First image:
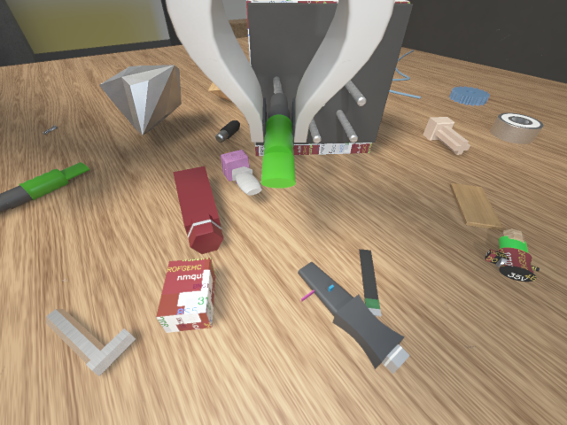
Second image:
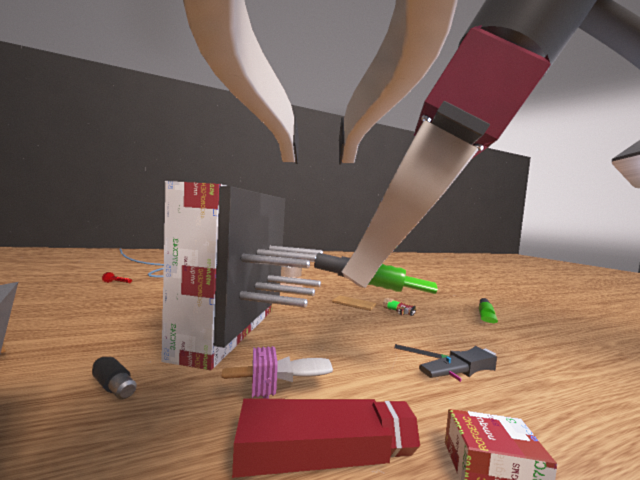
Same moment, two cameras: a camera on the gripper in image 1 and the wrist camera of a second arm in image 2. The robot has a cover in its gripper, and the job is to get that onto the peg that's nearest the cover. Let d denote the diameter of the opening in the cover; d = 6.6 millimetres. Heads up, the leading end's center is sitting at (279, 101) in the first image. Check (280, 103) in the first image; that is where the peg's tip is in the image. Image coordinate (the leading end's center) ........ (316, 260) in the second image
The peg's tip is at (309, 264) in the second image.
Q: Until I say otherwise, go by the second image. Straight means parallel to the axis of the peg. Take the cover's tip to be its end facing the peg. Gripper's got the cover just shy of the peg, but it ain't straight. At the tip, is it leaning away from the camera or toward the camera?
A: Away

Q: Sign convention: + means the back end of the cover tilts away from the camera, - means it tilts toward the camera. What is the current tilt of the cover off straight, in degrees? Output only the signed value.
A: -2

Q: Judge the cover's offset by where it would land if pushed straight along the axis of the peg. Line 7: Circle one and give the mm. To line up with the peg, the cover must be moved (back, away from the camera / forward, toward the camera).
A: Back, away from the camera, 1.8 mm

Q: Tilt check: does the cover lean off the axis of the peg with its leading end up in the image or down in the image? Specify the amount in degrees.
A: Up, 8 deg

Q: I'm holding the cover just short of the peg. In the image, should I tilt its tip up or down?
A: Down

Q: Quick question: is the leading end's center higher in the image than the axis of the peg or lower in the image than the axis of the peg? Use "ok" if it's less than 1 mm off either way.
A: Higher

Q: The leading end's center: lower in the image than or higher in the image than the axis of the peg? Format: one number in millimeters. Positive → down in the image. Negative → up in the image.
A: -3.4

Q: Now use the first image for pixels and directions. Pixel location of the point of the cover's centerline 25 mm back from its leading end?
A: (279, 121)

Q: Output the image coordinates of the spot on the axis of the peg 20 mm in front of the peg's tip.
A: (282, 115)

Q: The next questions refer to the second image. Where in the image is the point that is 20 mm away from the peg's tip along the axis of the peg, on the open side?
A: (337, 267)

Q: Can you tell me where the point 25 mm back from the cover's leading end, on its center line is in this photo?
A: (351, 268)

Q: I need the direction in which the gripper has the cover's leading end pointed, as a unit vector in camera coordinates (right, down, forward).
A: [-0.95, -0.21, 0.22]

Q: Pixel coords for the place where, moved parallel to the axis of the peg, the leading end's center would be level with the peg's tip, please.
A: (309, 259)

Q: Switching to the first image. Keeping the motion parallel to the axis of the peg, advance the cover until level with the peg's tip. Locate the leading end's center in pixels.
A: (278, 98)

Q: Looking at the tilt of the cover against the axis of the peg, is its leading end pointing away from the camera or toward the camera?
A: Toward

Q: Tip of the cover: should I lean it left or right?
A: Left.
